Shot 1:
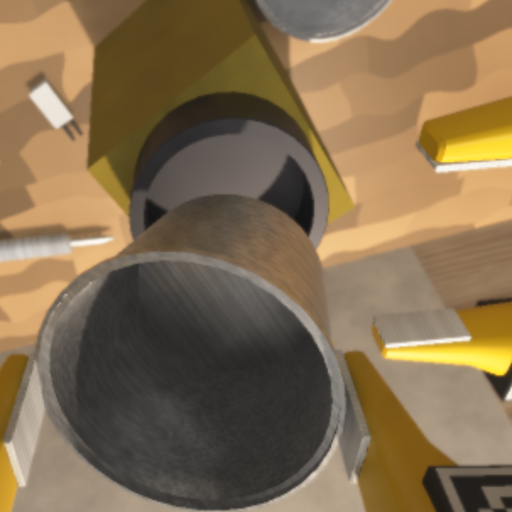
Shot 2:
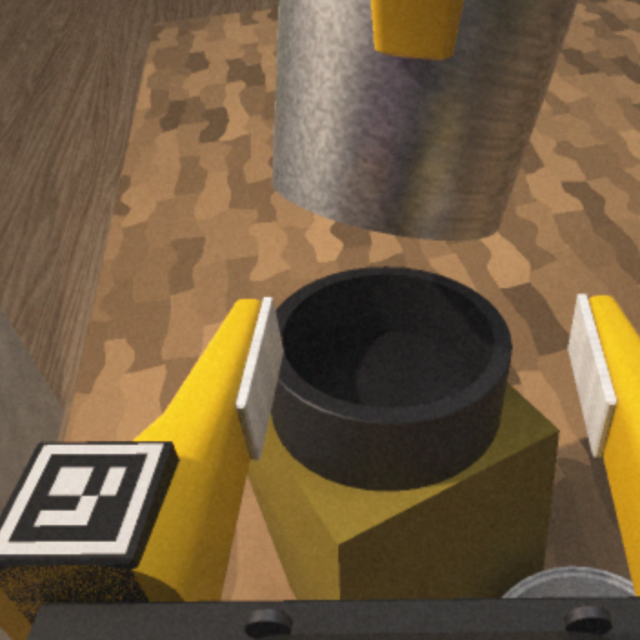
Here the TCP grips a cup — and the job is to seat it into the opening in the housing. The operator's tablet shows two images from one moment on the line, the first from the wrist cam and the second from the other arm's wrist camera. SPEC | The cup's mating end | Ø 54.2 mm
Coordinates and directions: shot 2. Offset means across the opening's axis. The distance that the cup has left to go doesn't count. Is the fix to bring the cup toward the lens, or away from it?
Toward the lens, 3 mm.
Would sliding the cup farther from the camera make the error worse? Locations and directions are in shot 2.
Yes
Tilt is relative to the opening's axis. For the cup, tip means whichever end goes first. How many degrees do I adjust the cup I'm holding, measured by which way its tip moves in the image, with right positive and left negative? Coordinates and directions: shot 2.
9.2°
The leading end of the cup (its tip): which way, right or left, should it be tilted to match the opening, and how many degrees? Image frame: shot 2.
Right, 9.2°
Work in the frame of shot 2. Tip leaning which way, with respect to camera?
Toward the camera.
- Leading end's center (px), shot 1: (227, 290)
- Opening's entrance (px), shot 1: (228, 221)
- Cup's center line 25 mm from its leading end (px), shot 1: (209, 333)
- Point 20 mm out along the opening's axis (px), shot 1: (232, 252)
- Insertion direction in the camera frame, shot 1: [-0.01, -0.68, 0.74]
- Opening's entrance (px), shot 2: (389, 333)
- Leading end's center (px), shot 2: (388, 200)
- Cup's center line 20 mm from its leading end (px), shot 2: (404, 114)
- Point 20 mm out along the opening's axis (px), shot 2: (391, 270)
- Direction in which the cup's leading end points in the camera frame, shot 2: [-0.21, 0.89, 0.40]
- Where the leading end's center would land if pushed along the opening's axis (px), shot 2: (385, 326)
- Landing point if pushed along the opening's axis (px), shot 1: (220, 225)
